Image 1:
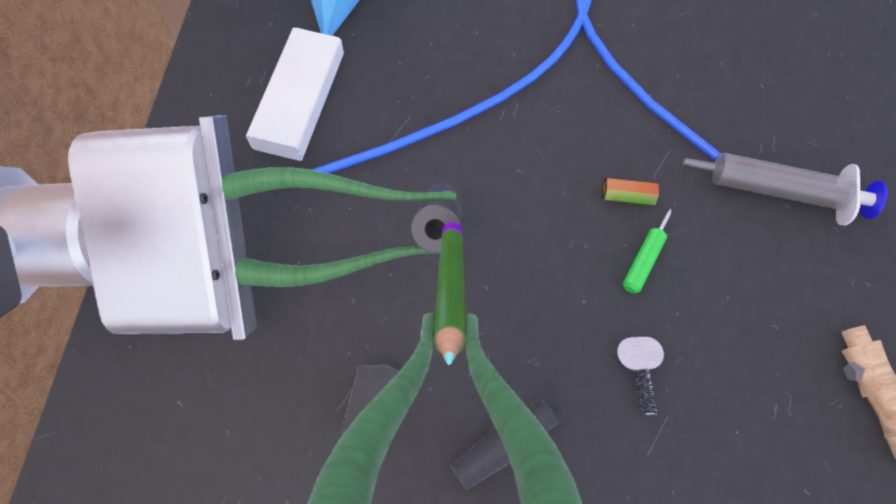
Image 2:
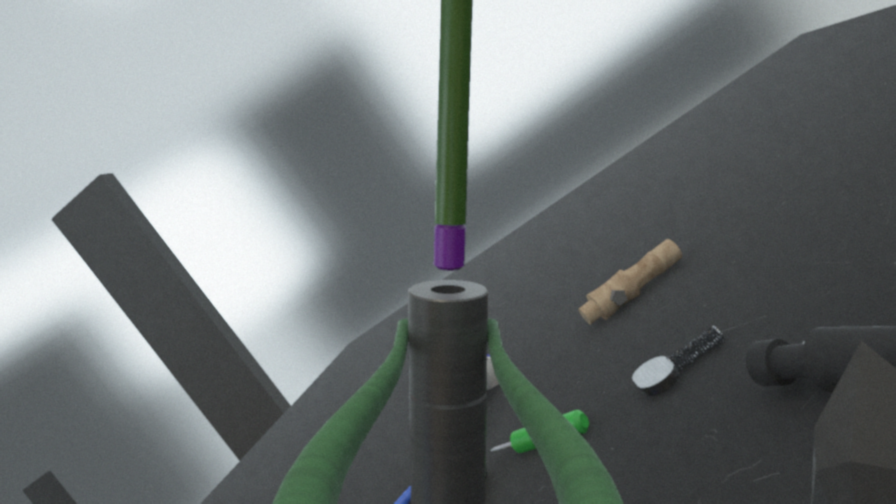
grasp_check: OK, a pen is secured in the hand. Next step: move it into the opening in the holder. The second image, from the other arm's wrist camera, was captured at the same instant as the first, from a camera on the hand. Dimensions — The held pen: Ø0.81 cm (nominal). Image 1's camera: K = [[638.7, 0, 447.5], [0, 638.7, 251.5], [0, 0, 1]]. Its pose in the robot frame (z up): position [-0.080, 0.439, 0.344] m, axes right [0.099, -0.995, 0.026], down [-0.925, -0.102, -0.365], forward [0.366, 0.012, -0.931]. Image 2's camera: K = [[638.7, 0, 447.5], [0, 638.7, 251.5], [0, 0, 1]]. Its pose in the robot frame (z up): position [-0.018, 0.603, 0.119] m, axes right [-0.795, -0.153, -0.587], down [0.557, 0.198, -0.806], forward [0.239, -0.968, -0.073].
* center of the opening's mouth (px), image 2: (447, 289)
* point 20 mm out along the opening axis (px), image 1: (432, 240)
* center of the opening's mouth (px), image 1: (435, 229)
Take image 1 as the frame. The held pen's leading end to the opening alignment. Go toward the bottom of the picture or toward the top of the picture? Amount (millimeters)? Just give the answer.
0.1 mm down
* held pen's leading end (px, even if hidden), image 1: (452, 231)
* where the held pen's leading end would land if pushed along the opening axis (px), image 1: (452, 229)
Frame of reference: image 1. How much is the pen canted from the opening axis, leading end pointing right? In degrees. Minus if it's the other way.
-1
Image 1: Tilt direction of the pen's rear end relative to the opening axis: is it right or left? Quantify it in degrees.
1° right
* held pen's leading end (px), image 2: (449, 268)
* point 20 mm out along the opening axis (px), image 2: (447, 211)
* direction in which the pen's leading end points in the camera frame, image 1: [0.01, -0.28, 0.96]
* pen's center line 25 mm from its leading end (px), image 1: (451, 248)
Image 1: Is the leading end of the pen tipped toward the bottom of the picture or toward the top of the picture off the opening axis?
up
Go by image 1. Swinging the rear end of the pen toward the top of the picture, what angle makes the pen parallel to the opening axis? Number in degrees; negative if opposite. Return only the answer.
2
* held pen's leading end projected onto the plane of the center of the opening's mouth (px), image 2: (449, 282)
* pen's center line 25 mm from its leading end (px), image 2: (451, 172)
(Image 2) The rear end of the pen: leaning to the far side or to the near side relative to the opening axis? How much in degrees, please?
1° to the far side
